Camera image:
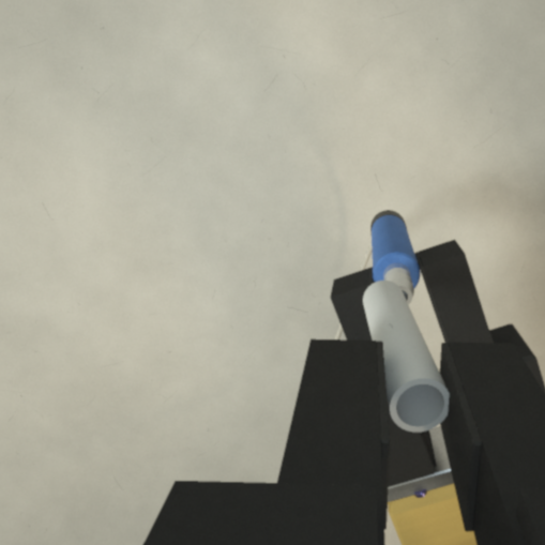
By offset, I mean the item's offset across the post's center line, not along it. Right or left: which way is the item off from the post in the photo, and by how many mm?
Left, 4.9 mm
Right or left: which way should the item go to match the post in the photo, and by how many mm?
Right, 4.9 mm
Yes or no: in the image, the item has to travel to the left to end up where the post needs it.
No
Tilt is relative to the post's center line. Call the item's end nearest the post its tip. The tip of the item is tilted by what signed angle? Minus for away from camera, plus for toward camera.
+2°
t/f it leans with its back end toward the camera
false
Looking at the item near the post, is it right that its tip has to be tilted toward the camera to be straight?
No
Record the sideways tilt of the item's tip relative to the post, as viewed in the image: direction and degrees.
Left, 6°
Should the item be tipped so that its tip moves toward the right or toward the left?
Its tip should move toward the right.
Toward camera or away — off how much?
0.8 mm toward the camera.
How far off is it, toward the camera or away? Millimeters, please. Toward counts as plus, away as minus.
+0.8 mm
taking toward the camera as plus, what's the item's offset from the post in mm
+0.8 mm
